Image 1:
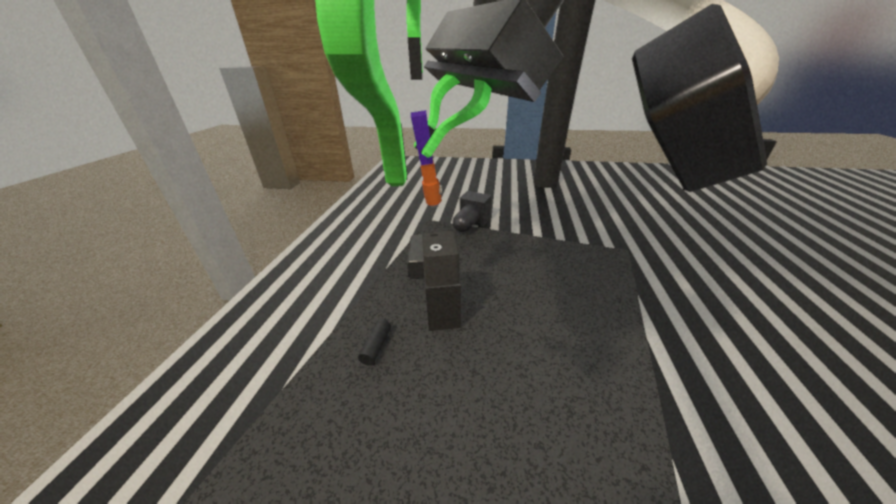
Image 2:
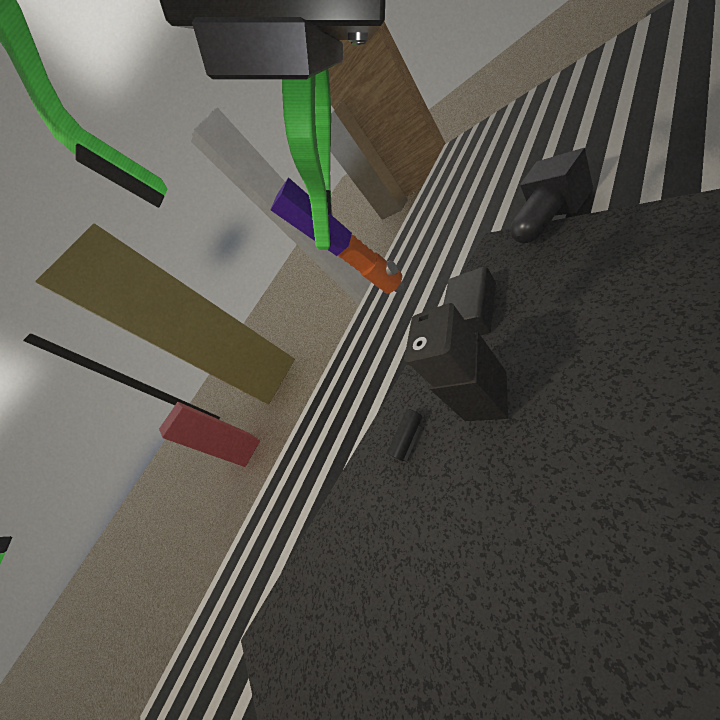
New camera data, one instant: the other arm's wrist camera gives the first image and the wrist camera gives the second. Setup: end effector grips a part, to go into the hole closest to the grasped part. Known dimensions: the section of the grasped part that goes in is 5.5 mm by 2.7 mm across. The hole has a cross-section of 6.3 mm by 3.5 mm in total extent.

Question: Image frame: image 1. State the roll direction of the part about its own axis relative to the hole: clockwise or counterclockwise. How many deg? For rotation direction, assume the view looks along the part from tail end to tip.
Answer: Hard to tell from this view: somewhere between 24 degrees clockwise and 7 degrees counterclockwise. A closer look or another angle would help.
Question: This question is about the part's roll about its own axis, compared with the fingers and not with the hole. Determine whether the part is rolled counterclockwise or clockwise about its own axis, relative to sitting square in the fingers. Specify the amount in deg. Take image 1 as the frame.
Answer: Can't tell exactly from this view: somewhere between 38 degrees clockwise and 7 degrees clockwise. A closer look or another angle would help.
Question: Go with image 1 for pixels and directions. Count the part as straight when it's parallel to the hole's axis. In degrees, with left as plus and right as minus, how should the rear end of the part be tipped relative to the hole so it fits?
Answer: -6°
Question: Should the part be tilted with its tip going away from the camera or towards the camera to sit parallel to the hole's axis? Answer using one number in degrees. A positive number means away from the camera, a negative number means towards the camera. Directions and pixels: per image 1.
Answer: -8
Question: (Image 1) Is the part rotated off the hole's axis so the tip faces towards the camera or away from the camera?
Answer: away
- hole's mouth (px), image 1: (434, 235)
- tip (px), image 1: (434, 206)
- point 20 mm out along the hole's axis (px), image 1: (432, 213)
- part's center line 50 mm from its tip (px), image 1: (423, 143)
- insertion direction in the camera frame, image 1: [0.02, 0.83, 0.56]
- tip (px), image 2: (399, 288)
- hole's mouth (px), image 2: (423, 317)
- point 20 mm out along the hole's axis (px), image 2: (404, 295)
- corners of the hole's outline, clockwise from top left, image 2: (419, 317), (428, 314), (428, 318), (418, 321)
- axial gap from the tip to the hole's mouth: 26.1 mm
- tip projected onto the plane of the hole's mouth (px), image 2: (425, 318)
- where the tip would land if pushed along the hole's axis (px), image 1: (436, 235)
